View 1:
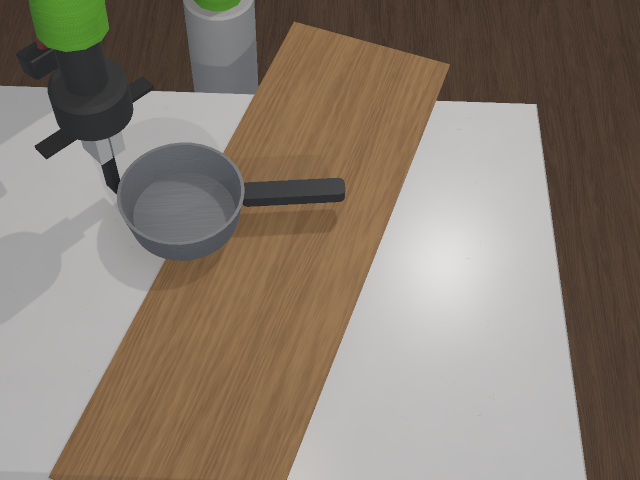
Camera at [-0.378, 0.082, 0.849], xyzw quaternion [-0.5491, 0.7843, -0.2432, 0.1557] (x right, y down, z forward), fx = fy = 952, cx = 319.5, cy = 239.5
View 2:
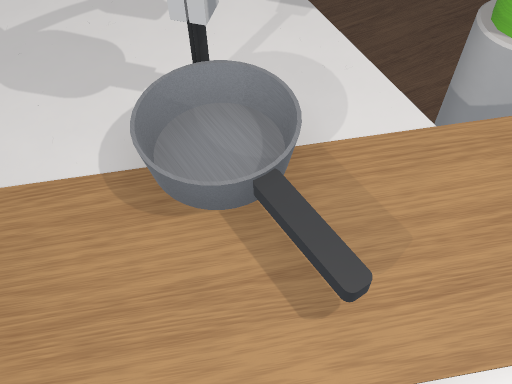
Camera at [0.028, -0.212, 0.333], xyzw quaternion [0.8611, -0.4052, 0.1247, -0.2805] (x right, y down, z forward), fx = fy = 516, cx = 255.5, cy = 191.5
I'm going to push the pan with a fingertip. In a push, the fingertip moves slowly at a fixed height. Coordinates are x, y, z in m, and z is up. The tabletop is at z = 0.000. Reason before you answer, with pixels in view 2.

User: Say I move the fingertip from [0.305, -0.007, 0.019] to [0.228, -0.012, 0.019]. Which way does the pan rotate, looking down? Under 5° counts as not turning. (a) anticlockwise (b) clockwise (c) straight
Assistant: Center of mass: [224, 146]
Path: [282, 83] to [228, 137]
Looking along the push, its line passes 0.001 m right of the center of mass.
That leaves almost no lever to turn it.
Answer: c
